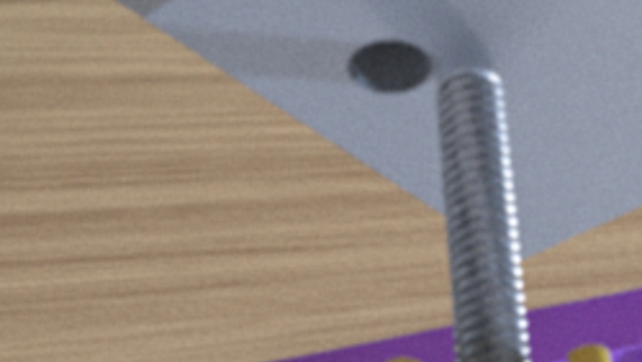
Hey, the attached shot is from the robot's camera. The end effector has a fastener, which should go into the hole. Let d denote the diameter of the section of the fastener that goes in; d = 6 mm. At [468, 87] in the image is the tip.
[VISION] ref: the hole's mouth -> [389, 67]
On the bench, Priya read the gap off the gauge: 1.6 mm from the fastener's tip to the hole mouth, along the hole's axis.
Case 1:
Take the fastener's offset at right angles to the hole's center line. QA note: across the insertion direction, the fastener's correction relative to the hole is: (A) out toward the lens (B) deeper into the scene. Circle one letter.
A

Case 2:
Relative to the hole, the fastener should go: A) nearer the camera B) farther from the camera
A

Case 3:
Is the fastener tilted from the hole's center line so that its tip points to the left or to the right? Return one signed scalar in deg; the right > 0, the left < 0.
-1

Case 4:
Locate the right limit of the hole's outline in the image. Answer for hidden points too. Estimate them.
[432, 66]

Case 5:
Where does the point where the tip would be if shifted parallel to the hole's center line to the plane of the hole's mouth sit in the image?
[467, 72]
